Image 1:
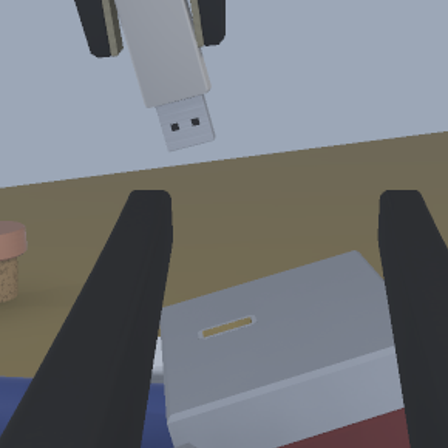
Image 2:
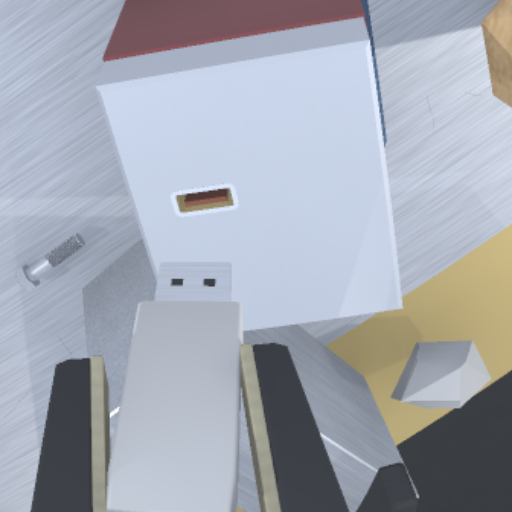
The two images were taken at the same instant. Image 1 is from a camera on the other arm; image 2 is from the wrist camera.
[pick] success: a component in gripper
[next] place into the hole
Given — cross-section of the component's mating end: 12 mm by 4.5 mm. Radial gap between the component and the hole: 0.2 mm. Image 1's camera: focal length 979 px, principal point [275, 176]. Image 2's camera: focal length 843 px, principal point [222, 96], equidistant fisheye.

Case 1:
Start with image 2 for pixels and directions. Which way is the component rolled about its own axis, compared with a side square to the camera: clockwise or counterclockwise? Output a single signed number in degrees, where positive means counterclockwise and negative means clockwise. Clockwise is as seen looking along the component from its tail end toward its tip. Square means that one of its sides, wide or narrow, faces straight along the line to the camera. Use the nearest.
+7.4
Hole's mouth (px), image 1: [227, 327]
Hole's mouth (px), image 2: [204, 200]
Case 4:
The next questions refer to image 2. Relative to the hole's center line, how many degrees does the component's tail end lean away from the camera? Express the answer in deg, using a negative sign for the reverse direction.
-0.7
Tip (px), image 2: [196, 271]
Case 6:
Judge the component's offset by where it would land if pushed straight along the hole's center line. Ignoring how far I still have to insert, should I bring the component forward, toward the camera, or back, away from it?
I should bring it back.
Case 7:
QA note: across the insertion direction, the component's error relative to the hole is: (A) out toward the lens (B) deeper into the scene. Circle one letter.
A
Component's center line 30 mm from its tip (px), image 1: [159, 28]
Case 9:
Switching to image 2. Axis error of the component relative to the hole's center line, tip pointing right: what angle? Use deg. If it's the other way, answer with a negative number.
+0.1
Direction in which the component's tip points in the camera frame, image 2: [0.04, -0.45, 0.89]
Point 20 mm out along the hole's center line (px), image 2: [199, 256]
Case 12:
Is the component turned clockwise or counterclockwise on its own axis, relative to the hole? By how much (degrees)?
Clockwise, 9.9°
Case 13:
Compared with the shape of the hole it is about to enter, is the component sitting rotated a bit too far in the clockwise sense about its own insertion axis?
Yes
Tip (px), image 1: [192, 144]
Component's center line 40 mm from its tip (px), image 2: [176, 455]
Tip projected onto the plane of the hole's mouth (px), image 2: [209, 141]
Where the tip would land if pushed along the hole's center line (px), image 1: [238, 303]
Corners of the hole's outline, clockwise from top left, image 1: [202, 331], [250, 316], [252, 322], [203, 337]
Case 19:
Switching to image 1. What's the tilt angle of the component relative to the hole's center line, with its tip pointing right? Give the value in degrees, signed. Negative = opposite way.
-0.1
